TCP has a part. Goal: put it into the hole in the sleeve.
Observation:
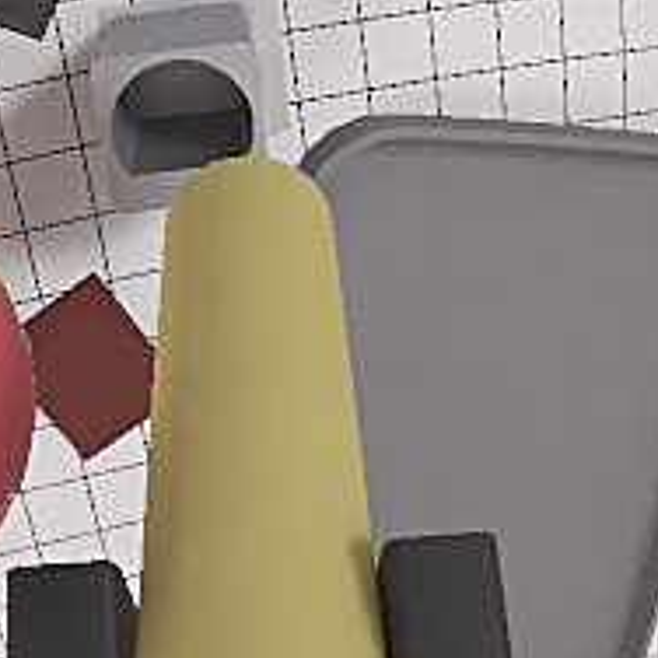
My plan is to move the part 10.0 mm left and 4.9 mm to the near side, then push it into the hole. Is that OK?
Not yet. Tilt the part's tail end 12 degrees to the near side, pivoting on its tip. Turn it 3 degrees counterclockwise, as seen from its tail end. Then make that move, and guide it straight in.
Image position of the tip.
[248, 229]
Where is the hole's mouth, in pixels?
[181, 129]
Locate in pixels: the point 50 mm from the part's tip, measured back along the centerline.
[255, 459]
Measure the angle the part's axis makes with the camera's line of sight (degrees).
32 degrees
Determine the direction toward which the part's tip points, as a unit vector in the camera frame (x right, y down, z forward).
[-0.02, -0.70, 0.71]
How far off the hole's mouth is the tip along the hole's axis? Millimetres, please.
40.9 mm
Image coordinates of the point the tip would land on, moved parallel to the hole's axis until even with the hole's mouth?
[239, 152]
